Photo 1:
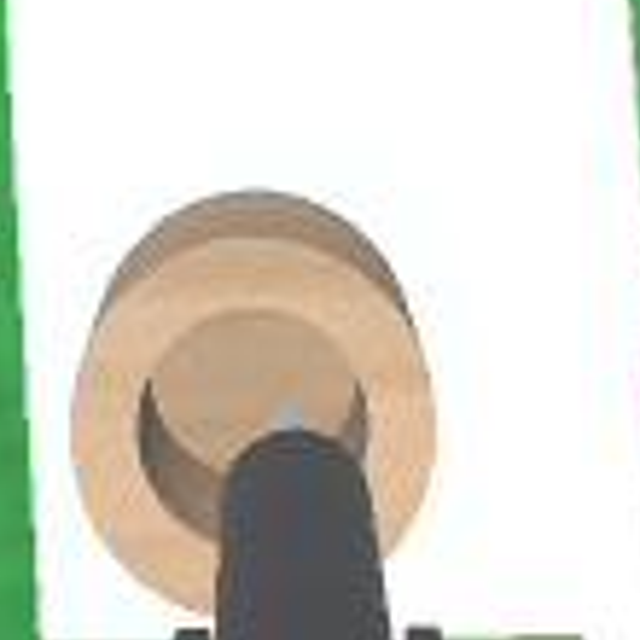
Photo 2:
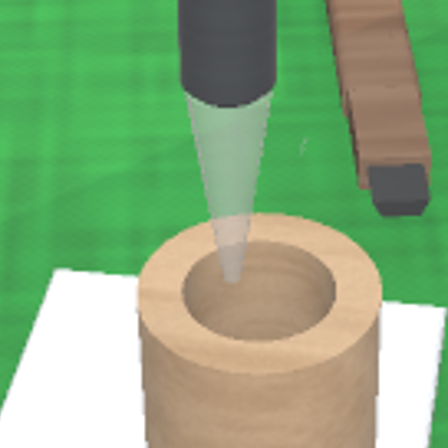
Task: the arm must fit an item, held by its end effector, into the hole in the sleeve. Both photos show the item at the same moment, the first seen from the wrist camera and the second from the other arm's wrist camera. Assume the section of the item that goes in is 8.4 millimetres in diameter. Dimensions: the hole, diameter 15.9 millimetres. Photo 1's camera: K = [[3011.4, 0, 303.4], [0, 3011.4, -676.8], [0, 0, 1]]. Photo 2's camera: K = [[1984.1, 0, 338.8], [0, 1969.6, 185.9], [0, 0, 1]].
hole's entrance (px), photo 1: [252, 427]
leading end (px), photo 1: [290, 413]
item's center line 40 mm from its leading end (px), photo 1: [299, 582]
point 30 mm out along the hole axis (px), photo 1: [251, 529]
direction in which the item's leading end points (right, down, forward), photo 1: [-0.02, 0.13, 0.99]
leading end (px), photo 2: [231, 278]
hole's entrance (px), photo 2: [259, 289]
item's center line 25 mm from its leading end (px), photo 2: [228, 73]
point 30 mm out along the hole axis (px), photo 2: [256, 49]
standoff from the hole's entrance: 2.1 mm
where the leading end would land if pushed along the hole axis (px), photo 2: [232, 294]
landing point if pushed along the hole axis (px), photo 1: [290, 407]
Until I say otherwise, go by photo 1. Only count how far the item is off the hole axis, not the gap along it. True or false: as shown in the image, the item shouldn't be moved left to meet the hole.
False
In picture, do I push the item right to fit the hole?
No
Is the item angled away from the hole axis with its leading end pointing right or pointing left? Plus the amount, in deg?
0°
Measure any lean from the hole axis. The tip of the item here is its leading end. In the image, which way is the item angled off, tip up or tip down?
Tip up
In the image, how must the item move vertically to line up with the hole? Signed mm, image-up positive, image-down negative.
-1.3 mm
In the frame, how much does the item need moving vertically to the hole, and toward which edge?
1.3 mm, toward the bottom edge
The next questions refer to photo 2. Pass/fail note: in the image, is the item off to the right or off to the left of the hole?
Off to the left
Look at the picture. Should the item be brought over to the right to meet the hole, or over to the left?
right
